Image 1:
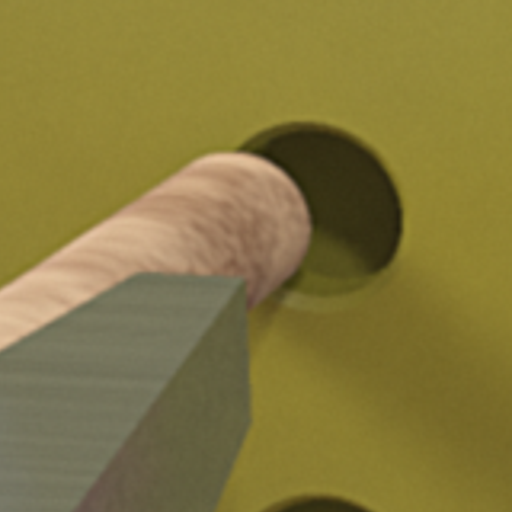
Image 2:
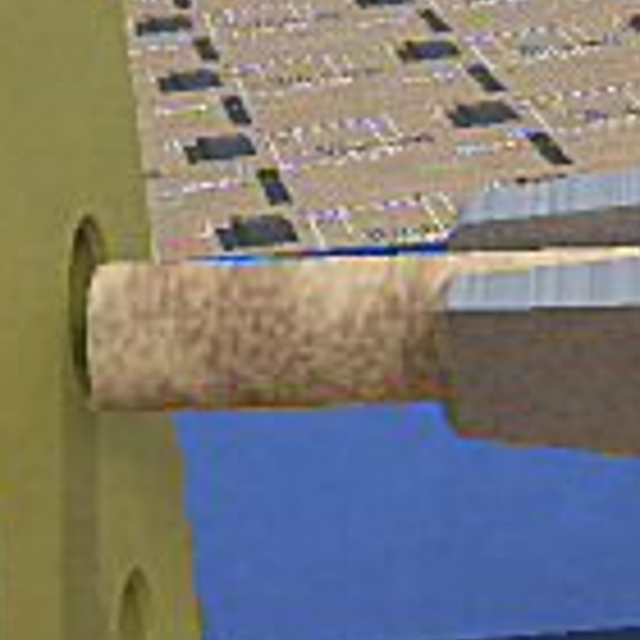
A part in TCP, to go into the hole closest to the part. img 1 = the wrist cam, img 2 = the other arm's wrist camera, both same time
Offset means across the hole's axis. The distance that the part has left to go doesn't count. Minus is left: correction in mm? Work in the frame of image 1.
5 mm

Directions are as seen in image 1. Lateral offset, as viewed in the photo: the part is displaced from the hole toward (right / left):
Left

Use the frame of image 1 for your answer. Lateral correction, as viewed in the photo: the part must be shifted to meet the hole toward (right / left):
Right
